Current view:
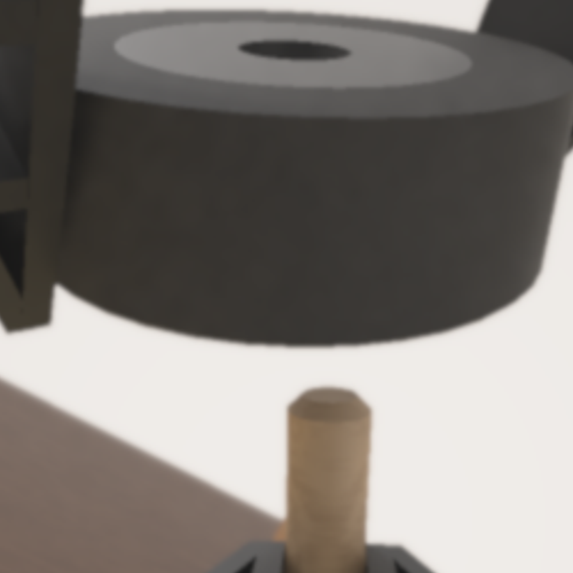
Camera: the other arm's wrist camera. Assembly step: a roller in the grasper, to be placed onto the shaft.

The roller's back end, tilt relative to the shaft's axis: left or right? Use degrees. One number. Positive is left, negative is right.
-1
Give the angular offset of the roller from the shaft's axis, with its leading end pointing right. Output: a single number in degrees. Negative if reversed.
-1
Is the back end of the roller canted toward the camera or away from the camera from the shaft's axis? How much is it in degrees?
Toward, 12 deg
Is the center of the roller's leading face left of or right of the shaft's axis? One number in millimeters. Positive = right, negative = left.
-5
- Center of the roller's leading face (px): (289, 240)
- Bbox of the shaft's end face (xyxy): [301, 386, 358, 402]
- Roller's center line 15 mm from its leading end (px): (293, 90)
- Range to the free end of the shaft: 10.1 cm
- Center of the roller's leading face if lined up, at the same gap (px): (334, 244)
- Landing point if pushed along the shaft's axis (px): (288, 386)
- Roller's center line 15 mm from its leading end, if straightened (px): (290, 87)
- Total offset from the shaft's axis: 6 mm
